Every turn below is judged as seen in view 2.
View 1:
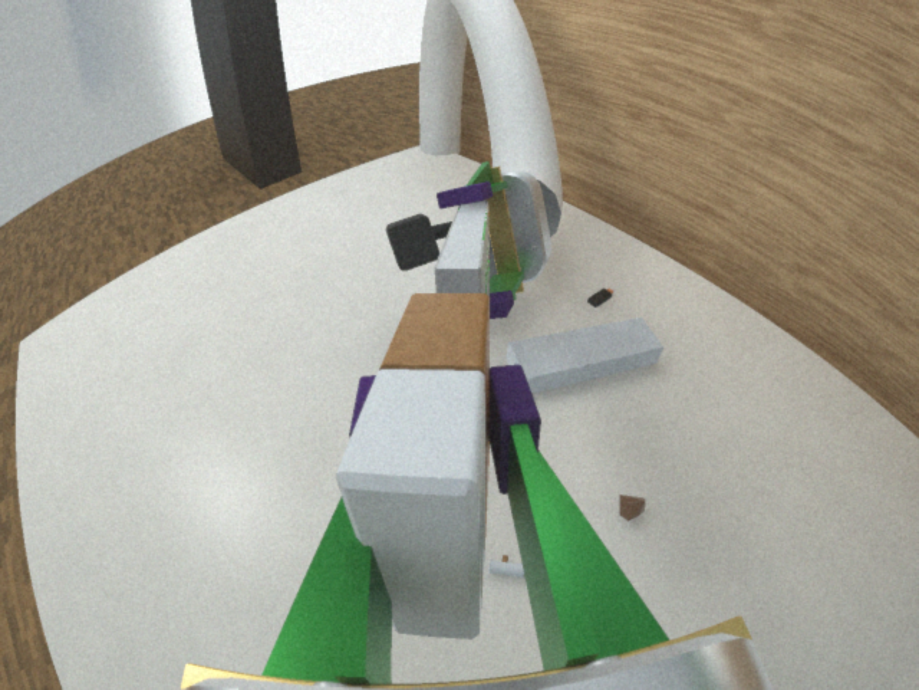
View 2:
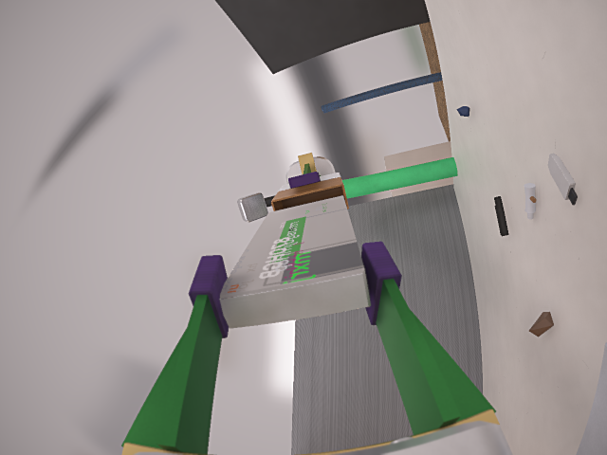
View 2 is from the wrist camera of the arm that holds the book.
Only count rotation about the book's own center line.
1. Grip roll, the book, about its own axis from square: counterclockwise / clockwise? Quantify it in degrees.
11° counterclockwise
